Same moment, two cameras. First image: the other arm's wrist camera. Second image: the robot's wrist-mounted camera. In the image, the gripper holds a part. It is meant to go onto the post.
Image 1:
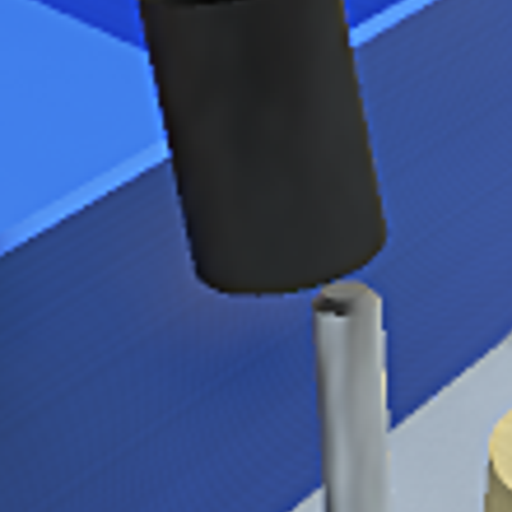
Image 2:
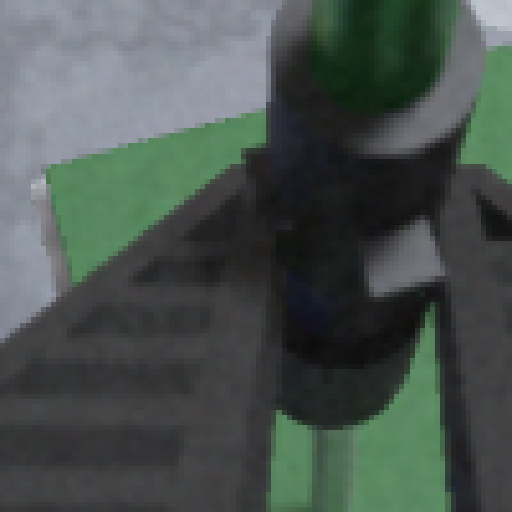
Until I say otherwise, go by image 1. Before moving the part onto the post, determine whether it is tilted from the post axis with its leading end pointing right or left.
right

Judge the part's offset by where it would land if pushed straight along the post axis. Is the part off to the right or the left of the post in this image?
The left

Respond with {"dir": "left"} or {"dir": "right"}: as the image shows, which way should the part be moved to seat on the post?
{"dir": "right"}

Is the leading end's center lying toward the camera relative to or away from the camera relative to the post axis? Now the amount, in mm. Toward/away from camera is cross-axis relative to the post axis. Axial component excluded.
away, 1 mm
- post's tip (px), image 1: (344, 290)
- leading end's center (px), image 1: (291, 253)
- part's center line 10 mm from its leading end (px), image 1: (266, 128)
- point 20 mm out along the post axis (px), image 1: (328, 29)
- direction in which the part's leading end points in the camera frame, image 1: [0.19, 0.96, 0.23]
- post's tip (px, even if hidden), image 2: (338, 320)
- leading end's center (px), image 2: (330, 347)
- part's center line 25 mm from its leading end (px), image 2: (343, 264)
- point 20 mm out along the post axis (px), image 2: (342, 226)
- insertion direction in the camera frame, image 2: [-0.02, 0.57, 0.82]
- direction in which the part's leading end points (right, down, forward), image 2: [-0.05, 0.46, 0.89]
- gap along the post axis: 3 mm
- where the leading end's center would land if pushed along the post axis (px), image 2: (330, 359)
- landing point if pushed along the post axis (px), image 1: (293, 290)

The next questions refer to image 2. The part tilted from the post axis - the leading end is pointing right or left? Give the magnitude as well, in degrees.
left, 2°

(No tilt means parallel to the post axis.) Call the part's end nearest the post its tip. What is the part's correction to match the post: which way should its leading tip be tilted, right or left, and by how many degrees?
Right, 2 degrees
